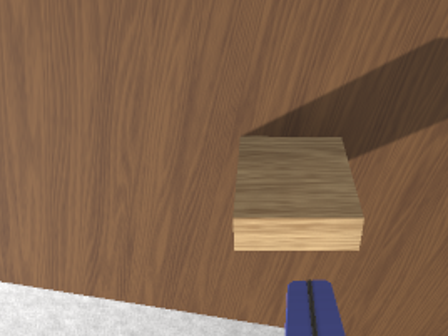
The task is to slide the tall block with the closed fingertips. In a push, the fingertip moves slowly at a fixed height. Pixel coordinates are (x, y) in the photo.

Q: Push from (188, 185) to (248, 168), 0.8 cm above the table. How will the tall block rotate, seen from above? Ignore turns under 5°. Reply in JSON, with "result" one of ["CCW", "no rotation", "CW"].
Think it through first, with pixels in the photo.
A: In the photo, it goes mostly right.
The center of mass is at (293, 187). Projected to the push's height, it's at (290, 157).
The push's line passes through the center of mass.
Pushing right, through the center of mass, slides it with almost no turn.
Answer: {"result": "no rotation"}
